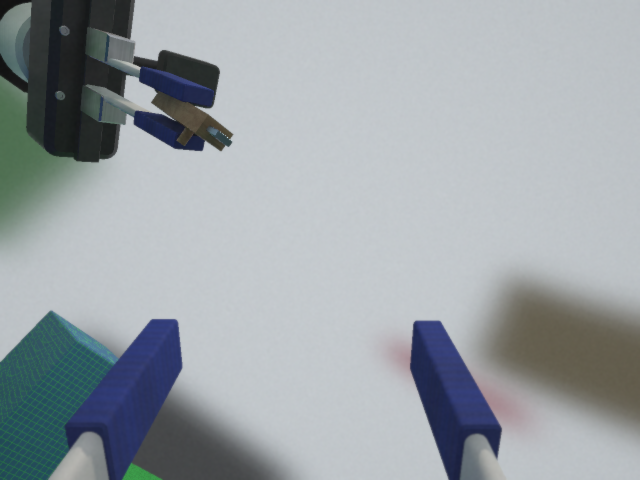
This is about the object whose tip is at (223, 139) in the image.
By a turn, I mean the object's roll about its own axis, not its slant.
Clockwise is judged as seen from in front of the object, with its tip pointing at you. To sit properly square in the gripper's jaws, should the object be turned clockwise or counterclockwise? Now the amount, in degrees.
26° counterclockwise
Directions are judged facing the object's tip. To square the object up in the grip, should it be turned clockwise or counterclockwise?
counterclockwise
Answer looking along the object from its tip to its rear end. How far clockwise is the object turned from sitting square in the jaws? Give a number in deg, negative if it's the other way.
26
